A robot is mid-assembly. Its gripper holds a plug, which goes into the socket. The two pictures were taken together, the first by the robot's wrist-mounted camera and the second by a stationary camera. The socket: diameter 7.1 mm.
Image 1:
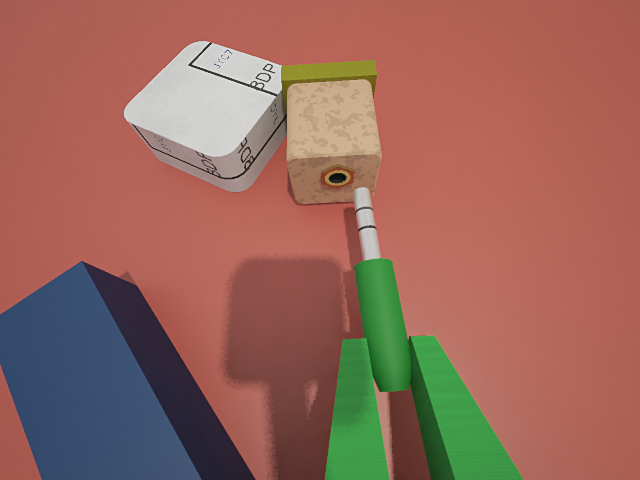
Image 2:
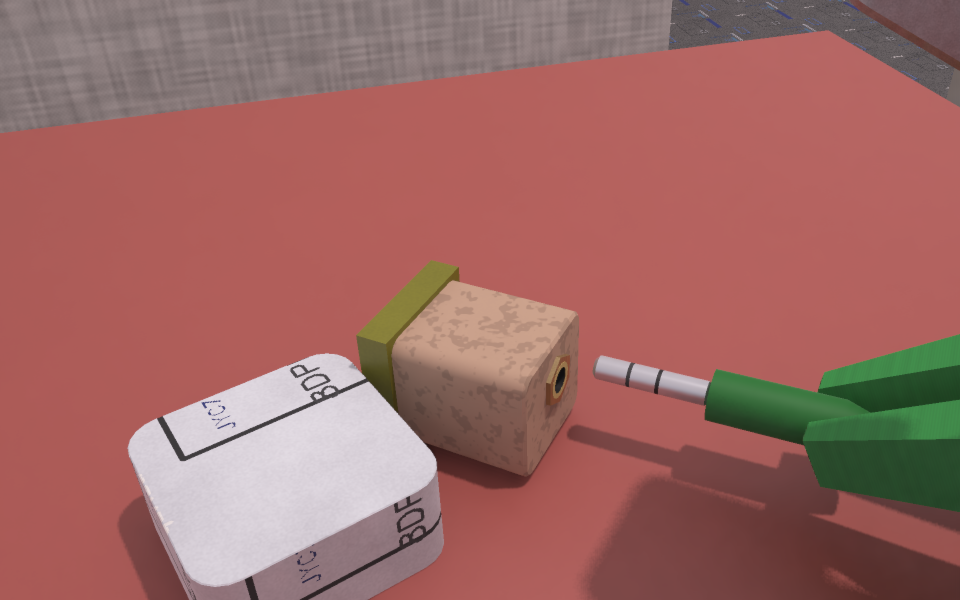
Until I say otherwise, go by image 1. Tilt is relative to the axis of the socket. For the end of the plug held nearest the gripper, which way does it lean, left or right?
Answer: right
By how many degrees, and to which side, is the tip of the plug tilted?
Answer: 3° to the left
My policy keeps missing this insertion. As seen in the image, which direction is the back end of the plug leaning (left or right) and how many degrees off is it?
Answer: Right, 3 degrees
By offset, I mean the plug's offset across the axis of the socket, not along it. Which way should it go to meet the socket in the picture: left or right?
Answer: Left
